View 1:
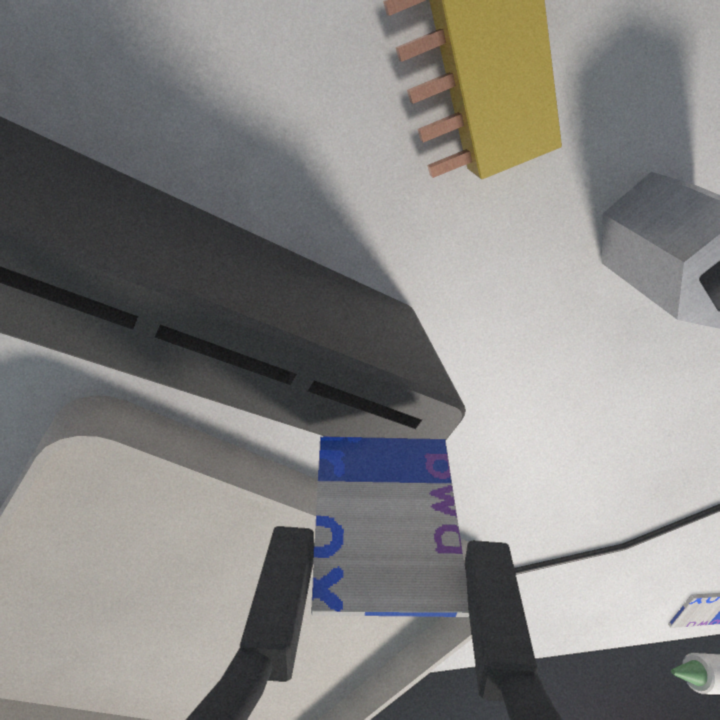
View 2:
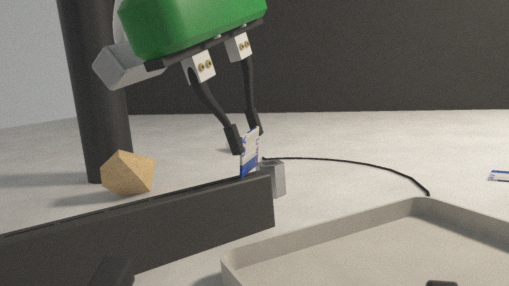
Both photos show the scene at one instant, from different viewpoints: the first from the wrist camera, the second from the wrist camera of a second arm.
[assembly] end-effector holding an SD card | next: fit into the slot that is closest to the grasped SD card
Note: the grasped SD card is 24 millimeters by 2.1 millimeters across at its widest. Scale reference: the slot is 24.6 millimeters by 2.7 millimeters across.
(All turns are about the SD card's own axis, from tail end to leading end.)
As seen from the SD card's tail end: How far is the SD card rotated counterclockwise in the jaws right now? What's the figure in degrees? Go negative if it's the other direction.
-3
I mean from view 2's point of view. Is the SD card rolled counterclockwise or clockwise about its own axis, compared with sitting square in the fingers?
Clockwise
